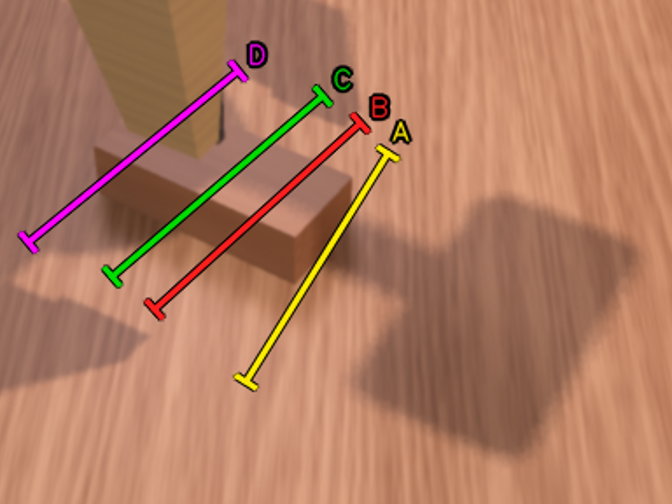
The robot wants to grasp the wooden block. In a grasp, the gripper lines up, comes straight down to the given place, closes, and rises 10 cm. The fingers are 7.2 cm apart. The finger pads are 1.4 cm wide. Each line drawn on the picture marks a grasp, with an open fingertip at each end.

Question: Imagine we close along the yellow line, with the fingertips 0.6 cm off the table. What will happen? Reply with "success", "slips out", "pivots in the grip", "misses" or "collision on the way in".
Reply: slips out
